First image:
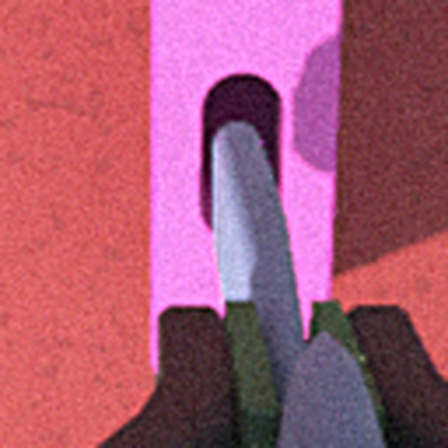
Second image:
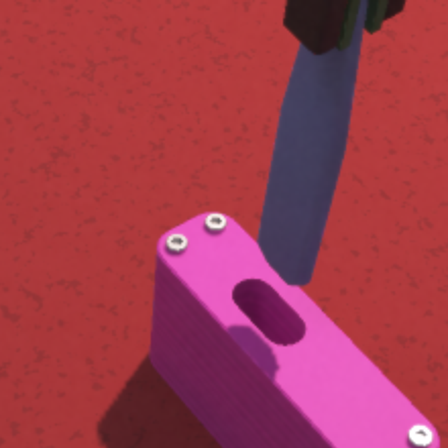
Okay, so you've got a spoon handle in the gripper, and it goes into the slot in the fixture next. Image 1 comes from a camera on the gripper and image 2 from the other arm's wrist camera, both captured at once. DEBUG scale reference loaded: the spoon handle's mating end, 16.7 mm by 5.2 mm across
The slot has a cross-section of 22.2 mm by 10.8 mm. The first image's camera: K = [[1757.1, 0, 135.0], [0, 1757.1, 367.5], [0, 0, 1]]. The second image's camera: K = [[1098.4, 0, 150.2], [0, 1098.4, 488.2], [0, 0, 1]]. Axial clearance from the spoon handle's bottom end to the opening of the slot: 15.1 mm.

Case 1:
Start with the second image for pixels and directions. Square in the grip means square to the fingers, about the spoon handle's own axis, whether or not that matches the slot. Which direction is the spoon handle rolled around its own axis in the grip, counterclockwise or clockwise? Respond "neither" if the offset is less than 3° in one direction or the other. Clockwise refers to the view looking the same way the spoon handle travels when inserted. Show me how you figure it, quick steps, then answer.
Across its leading end, its midline runs from (268, 254) to (295, 284)
Square in the fingers, that would run from (268, 254) to (295, 284)
So it's rolled about 0°
Final answer: neither
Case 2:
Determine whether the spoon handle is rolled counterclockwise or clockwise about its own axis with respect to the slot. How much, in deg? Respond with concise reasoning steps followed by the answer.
Across its leading end, its midline runs from (268, 254) to (295, 284)
Matched to the slot, that would run from (268, 254) to (295, 284)
So it's rolled about 0°
Final answer: 0°
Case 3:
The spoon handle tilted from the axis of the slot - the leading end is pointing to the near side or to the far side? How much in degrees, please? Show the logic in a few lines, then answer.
If it were straight, the spoon handle would be seen about 41° from end-on
It's seen about 37° from end-on
Its back end leans 41 - 37 = 4° to the near side, so its leading end points to the far side
Final answer: 4° to the far side
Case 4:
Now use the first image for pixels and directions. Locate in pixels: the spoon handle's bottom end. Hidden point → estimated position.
(234, 186)
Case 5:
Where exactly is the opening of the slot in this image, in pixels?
(241, 159)
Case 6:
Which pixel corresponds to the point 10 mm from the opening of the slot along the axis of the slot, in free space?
(241, 179)
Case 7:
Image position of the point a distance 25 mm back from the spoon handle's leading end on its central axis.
(246, 236)
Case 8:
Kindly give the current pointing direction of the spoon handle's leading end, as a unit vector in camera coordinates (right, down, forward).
[0.00, -0.31, 0.95]
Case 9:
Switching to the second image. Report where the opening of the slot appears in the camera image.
(268, 311)
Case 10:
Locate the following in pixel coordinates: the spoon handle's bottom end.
(281, 269)
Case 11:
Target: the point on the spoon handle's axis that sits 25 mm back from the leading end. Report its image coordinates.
(297, 197)
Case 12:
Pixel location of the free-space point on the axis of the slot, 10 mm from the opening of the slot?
(274, 284)
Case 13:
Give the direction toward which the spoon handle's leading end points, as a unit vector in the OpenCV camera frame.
[-0.03, 0.42, 0.91]
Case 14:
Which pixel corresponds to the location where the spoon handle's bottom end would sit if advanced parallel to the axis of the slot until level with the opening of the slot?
(272, 310)
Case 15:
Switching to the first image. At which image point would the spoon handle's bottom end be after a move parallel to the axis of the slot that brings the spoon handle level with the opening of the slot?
(234, 156)
